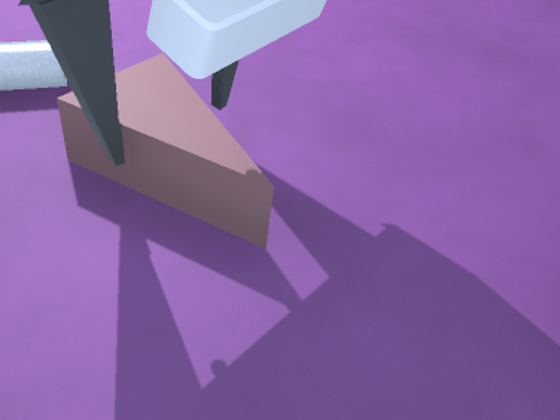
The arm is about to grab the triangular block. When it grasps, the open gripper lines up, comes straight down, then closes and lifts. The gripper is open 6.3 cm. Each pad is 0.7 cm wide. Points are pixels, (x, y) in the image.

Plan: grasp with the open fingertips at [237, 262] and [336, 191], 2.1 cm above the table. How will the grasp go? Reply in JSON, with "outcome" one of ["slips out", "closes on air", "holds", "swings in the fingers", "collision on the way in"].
{"outcome": "closes on air"}
